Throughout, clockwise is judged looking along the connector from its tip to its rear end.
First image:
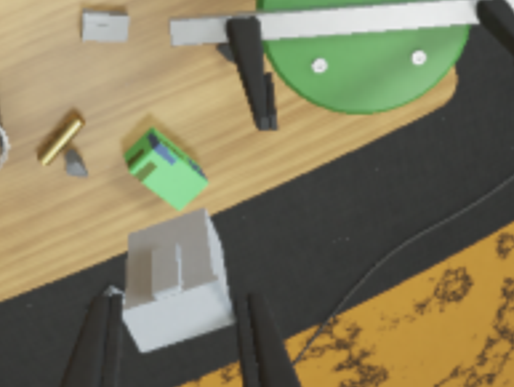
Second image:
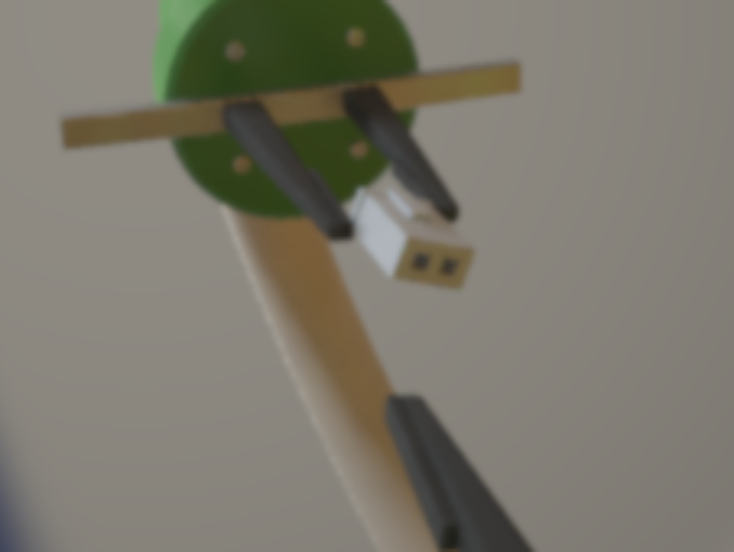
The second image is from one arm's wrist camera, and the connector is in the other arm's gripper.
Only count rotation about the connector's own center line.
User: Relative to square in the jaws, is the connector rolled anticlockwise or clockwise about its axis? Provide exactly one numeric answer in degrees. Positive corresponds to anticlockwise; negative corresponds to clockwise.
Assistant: -20.6
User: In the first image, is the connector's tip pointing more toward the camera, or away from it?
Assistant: Away
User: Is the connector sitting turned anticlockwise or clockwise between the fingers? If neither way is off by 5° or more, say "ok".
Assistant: Clockwise
